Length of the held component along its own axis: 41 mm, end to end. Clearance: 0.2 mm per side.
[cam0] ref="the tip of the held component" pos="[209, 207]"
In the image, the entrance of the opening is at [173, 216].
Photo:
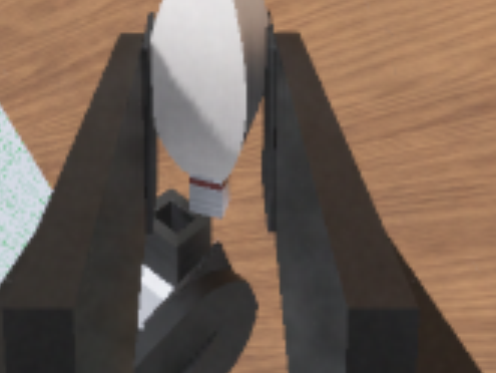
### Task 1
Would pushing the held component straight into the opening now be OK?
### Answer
Not yet. Turn the held component 26° clockwise, as seen from its back end. Shift the held component 5.0 mm left and 2.7 mm to the far side. Then slide it straight in.
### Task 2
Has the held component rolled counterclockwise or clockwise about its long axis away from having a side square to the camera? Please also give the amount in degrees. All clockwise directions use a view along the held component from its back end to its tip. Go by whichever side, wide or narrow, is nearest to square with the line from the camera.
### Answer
Hard to tell from this view: somewhere between 35° clockwise and 5° clockwise. A closer look or another angle would help.
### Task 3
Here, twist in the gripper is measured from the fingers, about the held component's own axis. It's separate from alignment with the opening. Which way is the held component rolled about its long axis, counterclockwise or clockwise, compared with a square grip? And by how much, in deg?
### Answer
Can't tell exactly from this view: probably between 30° clockwise and 0°. I'd look again from closer, or from another side.
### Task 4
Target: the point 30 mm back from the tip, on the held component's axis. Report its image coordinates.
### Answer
[209, 34]
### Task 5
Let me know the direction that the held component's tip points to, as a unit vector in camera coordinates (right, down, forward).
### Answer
[0.01, 0.79, 0.61]
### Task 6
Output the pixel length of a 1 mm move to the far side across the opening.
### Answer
5.3
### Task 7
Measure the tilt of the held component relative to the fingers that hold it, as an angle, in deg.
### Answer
68°
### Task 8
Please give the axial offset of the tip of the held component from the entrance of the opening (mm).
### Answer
4.6 mm
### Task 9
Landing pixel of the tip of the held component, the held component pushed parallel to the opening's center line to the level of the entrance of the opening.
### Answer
[209, 230]
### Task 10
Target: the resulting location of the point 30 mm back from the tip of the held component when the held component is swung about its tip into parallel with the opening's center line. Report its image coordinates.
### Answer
[209, 34]
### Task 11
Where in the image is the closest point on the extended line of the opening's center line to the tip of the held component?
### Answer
[173, 193]
